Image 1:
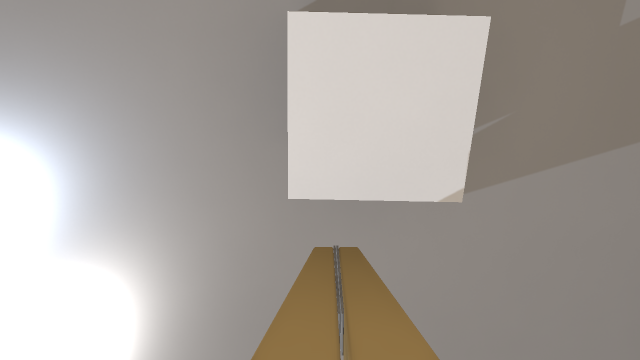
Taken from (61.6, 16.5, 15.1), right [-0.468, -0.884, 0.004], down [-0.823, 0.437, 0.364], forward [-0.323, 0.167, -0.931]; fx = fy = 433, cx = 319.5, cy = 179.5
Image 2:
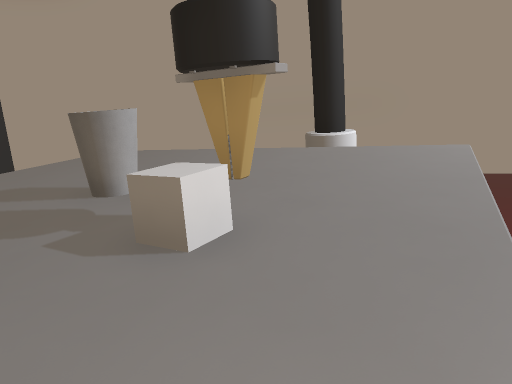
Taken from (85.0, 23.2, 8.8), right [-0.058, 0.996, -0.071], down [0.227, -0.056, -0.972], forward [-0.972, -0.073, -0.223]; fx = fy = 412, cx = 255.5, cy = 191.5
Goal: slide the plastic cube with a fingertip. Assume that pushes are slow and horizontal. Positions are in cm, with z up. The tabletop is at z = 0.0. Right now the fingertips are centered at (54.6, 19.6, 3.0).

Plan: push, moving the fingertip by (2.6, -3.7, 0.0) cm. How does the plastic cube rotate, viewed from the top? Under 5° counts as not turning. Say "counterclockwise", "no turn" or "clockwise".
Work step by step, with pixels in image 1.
The push goes from (335, 263) to (408, 142).
In image 1, it goes mostly up.
The center of mass is at (371, 97). Projected to the push's height, it's at (373, 101).
The push's line passes right of the center of mass.
Pushing up, right of the center of mass, turns it counterclockwise.
Answer: counterclockwise

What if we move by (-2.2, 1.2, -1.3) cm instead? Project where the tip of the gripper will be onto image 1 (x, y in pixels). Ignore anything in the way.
(332, 302)

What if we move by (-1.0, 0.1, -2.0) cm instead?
(343, 256)

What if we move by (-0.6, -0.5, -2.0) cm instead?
(351, 240)

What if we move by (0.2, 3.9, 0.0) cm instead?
(231, 305)
